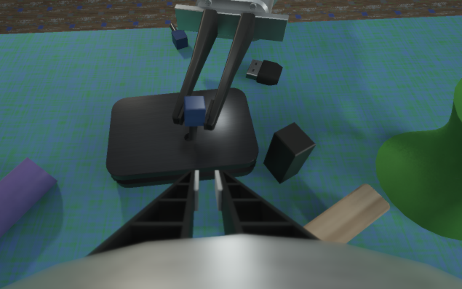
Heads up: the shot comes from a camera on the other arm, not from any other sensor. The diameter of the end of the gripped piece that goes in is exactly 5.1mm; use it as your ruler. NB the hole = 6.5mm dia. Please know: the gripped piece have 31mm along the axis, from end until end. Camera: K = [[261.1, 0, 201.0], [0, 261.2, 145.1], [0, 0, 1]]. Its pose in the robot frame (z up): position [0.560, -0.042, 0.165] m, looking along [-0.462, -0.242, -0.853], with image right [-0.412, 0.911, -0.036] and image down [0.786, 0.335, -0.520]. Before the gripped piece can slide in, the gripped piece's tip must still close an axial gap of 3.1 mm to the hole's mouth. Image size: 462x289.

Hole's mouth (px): [189, 137]
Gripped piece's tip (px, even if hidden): [192, 138]
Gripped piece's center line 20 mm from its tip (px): [194, 115]
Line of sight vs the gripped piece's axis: 41.1 degrees
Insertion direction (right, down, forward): [0.04, 0.52, 0.85]
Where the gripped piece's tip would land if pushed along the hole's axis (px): [192, 140]
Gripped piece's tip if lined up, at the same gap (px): [188, 134]
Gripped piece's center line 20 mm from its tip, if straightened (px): [190, 119]

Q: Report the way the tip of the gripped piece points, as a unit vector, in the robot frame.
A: [0.17, -0.03, -0.98]

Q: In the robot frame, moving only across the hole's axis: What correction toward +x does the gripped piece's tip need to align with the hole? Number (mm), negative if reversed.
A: -1.4

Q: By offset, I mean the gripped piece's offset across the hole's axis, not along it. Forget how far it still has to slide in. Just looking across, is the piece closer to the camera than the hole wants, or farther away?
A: closer

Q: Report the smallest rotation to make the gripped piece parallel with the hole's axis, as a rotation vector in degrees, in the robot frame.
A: [2, 10, 0]

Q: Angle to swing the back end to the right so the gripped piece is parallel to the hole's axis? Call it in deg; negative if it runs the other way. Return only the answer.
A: -6.8

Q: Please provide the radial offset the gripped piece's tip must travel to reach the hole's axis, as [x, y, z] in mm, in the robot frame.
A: [-1.4, -3.6, 0.0]

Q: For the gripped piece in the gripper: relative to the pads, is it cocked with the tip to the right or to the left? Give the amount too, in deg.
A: 5.2 degrees left

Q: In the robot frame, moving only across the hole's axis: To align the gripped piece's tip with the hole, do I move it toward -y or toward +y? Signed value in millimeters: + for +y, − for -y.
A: -3.6

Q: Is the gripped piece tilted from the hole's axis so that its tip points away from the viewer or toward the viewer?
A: Toward
